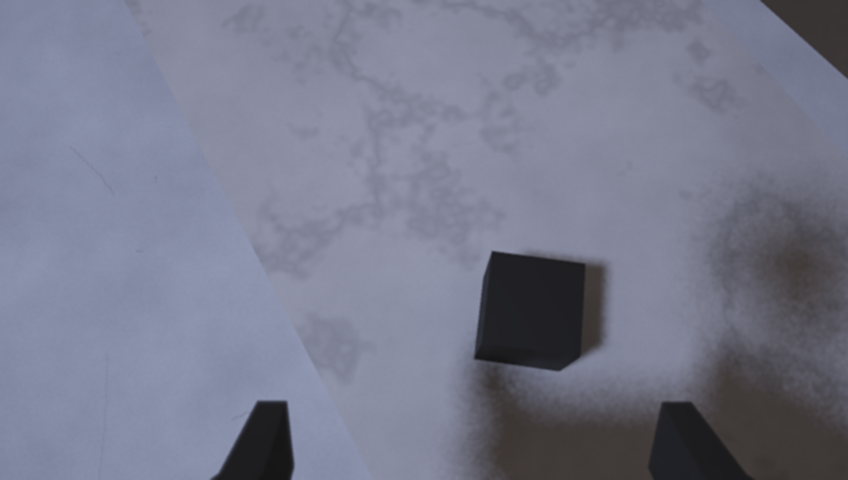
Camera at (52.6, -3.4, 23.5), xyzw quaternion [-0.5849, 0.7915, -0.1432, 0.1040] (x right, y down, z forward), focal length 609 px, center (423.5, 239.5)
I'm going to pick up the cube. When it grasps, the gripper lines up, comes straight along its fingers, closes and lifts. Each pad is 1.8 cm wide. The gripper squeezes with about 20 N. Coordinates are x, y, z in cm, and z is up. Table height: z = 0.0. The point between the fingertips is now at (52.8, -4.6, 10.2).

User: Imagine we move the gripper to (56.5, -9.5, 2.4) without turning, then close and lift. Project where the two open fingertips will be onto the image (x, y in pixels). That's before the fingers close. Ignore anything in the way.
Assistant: (447, 299) and (659, 300)

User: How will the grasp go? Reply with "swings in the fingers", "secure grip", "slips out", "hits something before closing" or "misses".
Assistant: secure grip

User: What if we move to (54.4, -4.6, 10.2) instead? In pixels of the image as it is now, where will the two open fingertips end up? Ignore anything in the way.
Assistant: (275, 362) and (624, 363)

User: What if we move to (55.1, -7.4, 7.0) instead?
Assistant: (395, 328) and (671, 329)

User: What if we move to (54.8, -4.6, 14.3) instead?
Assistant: (210, 297) and (696, 299)
